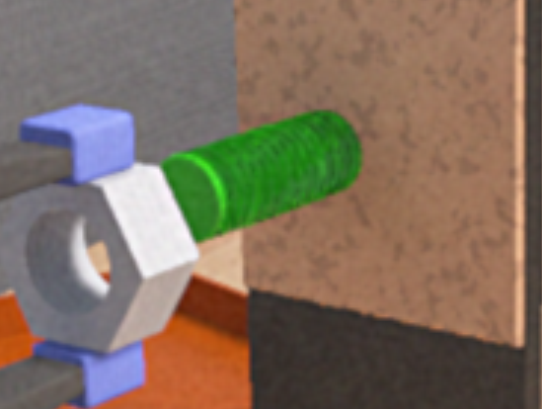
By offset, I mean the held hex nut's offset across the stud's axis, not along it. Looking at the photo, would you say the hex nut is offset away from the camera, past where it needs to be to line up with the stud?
No
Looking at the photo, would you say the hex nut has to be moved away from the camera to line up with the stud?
Yes
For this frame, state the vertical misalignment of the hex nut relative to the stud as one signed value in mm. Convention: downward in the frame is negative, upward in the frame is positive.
-3.9 mm
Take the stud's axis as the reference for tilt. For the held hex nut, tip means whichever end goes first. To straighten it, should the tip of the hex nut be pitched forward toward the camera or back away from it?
The tip should be pitched forward toward the camera.
